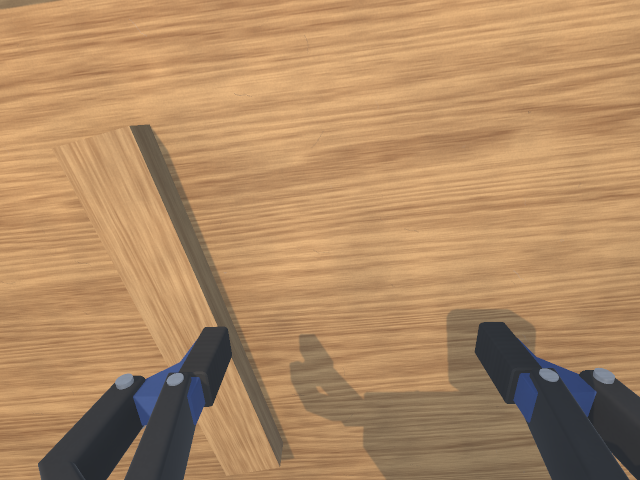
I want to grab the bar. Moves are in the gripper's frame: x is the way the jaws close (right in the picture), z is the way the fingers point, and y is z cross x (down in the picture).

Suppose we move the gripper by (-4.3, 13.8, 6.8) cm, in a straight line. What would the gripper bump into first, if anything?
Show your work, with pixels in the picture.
Path of the gripper's tip: (351, 339) to (285, 437)
Height above the table: 6.4 cm to -0.3 cm
After 11.2 cm, a finger hits the bar at (211, 427).
Answer: The bar
